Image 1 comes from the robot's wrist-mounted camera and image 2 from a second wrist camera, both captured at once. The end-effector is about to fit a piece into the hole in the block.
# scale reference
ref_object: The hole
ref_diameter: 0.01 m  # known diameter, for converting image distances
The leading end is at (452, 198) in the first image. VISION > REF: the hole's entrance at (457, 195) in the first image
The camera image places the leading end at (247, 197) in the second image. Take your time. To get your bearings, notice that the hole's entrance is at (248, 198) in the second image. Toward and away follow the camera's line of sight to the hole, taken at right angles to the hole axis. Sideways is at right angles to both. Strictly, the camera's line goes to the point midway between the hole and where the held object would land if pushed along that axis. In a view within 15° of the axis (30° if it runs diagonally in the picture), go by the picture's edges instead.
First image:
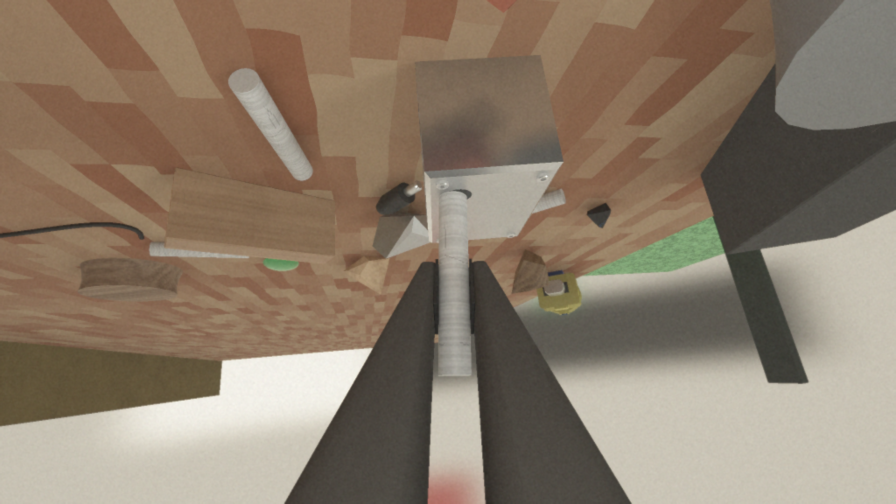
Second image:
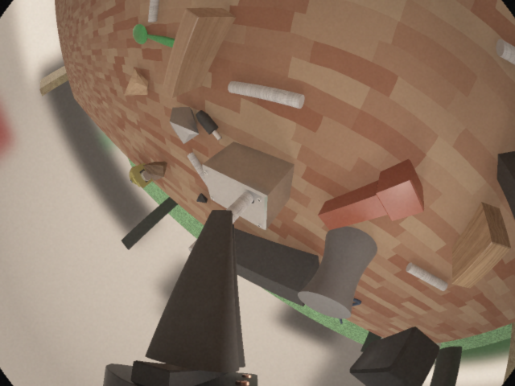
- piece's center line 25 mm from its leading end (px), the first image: (453, 266)
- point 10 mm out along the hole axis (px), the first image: (460, 222)
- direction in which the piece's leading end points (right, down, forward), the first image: [-0.01, -0.94, 0.35]
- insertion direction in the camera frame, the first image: [-0.10, -0.95, 0.30]
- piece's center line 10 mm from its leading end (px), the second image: (240, 205)
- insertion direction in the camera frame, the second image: [0.56, -0.60, 0.56]
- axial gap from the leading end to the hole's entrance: 1 mm
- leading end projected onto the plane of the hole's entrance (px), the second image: (248, 196)
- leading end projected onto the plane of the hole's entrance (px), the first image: (452, 196)
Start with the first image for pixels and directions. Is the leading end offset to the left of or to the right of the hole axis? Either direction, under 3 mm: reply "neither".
neither
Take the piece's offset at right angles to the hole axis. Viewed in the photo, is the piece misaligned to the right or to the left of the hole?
Left
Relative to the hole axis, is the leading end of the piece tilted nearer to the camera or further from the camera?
further
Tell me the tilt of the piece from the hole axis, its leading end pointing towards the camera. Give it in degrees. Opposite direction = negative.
-3.5
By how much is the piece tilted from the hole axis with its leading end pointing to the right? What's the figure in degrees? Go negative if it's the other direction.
4.9
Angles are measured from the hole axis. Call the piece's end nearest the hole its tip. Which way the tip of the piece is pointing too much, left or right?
It points too much to the right.
